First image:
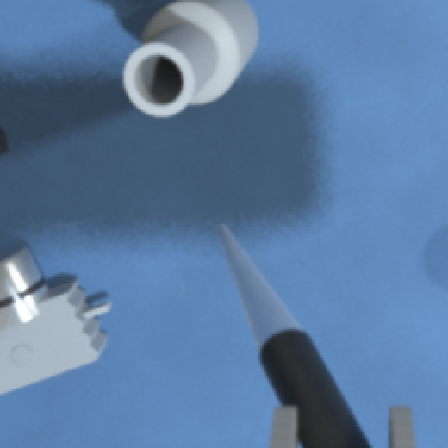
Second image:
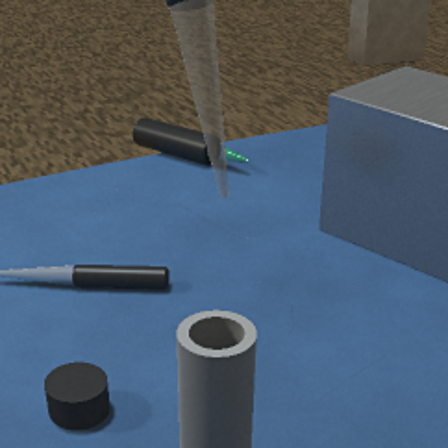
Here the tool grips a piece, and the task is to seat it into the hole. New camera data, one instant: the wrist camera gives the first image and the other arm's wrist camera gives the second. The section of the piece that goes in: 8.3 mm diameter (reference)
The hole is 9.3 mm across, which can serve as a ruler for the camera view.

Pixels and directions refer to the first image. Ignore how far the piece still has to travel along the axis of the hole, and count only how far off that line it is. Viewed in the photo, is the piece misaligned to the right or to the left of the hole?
Right
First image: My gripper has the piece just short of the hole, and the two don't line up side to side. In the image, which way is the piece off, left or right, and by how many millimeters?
Right, 11.5 mm
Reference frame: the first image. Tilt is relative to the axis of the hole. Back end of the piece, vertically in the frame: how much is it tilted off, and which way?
17°, down
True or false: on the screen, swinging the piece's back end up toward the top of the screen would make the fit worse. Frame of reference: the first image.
False
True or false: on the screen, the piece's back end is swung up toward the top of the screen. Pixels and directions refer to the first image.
False
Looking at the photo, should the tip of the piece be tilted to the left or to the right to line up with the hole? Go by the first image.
To the right.
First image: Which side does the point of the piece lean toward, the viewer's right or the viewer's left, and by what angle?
The viewer's left, 21°
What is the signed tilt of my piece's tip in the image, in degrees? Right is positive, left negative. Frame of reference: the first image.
-21°
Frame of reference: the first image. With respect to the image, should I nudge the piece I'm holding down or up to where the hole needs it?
up
